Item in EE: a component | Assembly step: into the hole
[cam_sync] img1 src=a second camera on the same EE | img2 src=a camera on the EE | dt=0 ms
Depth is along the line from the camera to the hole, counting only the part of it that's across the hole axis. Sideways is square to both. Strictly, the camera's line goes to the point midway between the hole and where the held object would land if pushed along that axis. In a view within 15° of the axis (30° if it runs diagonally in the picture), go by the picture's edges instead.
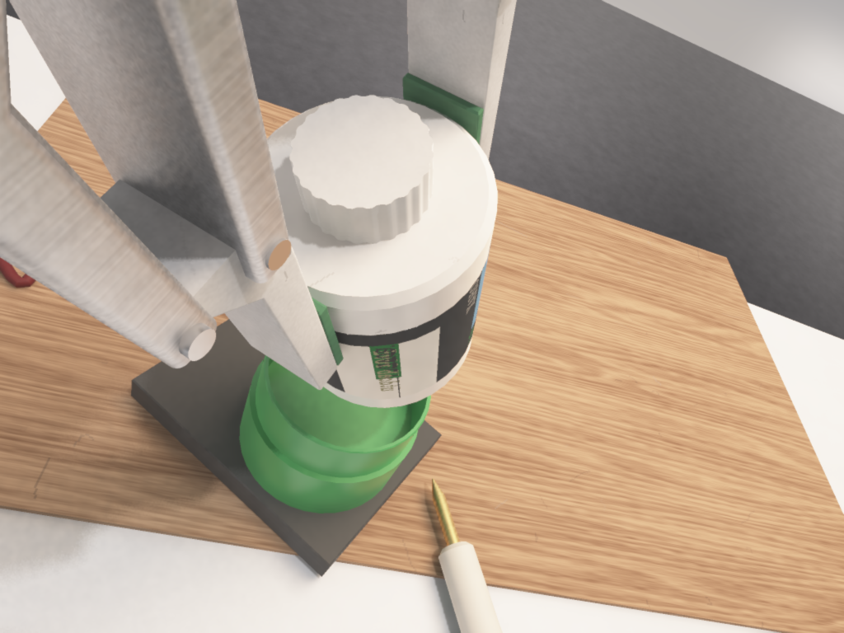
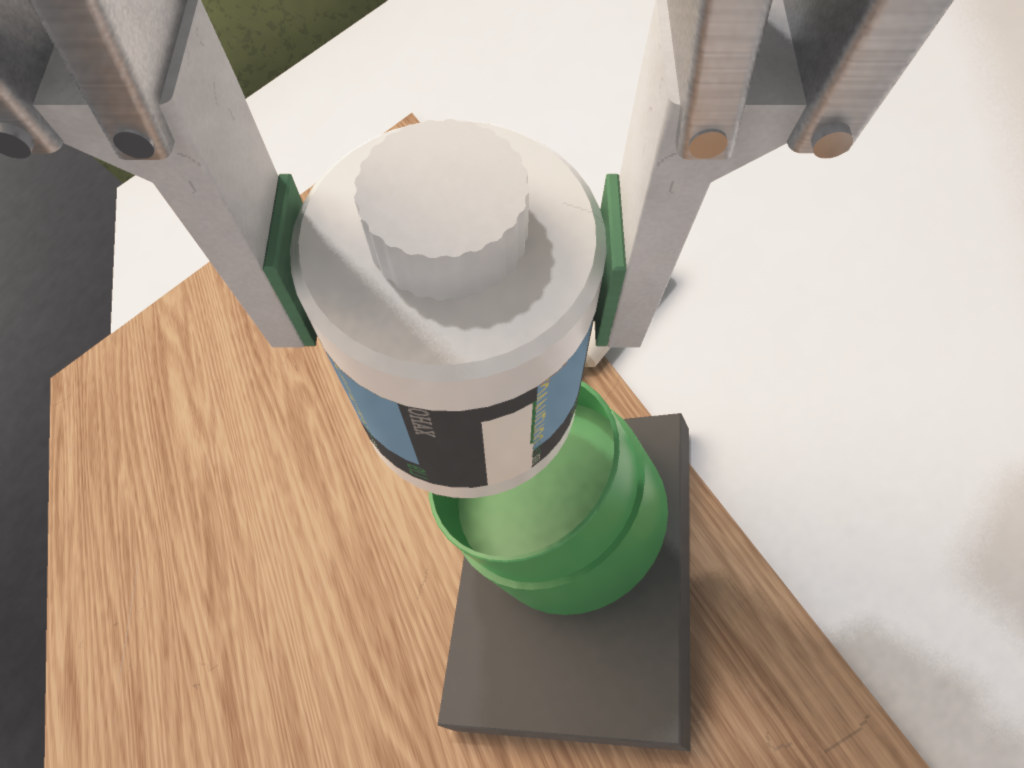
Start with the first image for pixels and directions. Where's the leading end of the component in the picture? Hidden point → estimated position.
(385, 324)

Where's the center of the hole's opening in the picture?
(351, 374)

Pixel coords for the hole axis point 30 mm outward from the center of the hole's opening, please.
(376, 321)

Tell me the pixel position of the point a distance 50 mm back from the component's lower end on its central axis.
(373, 238)

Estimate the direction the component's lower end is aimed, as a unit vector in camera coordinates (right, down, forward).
[0.00, 0.42, 0.91]

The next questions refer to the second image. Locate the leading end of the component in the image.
(469, 397)

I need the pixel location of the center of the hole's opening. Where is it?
(518, 459)

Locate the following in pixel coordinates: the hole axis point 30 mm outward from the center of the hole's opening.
(471, 409)

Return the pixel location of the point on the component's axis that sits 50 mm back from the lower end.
(455, 293)

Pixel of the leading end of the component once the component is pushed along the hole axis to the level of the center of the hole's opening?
(518, 450)

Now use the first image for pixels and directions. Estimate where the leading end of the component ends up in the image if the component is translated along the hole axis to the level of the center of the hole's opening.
(358, 379)

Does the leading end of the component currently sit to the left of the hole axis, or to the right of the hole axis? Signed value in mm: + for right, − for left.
+2.9

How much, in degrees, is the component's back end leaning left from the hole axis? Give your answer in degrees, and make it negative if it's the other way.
+14

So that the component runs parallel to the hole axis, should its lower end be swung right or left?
left

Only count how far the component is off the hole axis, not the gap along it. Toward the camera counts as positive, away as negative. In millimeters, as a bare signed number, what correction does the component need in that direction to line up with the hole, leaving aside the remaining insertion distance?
-0.6

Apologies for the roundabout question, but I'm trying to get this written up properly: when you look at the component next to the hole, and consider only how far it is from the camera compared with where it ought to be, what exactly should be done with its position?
Move it farther from the camera

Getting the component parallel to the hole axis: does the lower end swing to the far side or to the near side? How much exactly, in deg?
near side, 22°

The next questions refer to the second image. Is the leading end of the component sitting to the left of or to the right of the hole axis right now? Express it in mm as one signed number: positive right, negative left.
+1.8

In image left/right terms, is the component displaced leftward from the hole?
No
